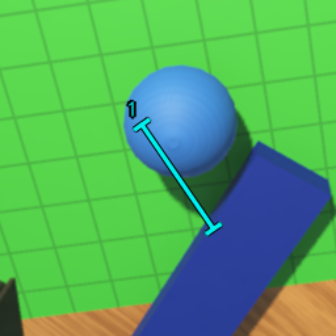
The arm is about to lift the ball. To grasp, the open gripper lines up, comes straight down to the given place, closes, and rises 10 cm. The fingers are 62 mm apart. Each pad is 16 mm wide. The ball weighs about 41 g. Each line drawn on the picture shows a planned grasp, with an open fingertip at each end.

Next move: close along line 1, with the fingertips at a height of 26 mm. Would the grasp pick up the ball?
No.
